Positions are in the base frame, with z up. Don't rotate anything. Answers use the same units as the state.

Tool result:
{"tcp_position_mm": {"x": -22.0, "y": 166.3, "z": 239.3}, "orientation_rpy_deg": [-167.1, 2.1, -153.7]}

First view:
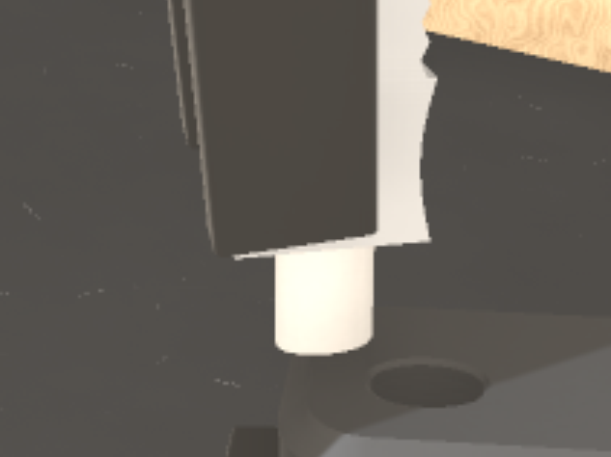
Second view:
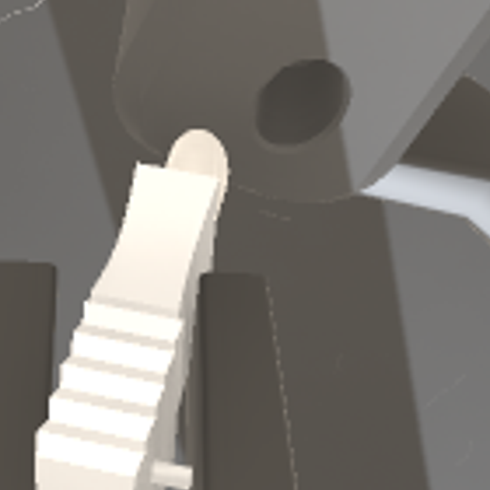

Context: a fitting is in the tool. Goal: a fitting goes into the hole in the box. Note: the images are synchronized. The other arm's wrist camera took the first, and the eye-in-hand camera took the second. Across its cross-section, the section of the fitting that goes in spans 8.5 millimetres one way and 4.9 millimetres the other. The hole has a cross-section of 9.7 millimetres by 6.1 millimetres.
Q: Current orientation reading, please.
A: [-167.1, 2.1, -153.7]
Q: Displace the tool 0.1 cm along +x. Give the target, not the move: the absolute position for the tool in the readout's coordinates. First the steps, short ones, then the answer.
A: Now at {"x": -22.0, "y": 166.3, "z": 239.3}
Move by {"x": 1.0, "y": 0.0, "z": 0.0}
x: -22.0 + 1.0 = -21.0
y: 166.3 + 0.0 = 166.3
z: 239.3 + 0.0 = 239.3
=> {"x": -21.0, "y": 166.3, "z": 239.3}
